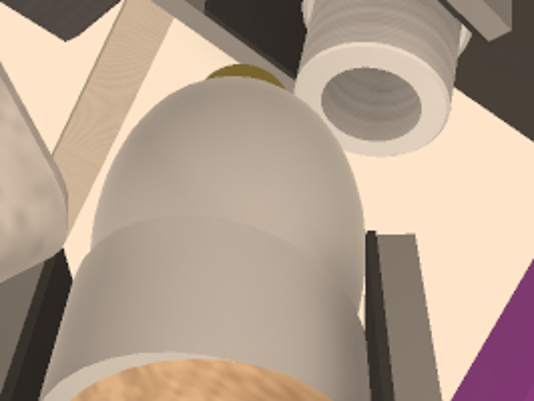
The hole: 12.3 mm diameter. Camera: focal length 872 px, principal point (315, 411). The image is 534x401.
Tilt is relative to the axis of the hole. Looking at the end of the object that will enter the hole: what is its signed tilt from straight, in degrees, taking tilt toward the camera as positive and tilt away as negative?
-22°

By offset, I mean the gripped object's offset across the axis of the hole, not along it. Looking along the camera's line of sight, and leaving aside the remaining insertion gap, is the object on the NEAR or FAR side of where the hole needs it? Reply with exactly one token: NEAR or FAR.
FAR

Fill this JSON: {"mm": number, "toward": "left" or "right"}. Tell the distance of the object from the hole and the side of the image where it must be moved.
{"mm": 15.0, "toward": "right"}

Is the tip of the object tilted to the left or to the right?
The tip is tilted to the left.

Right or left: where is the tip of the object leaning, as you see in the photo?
left

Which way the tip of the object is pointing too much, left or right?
It points too much to the left.
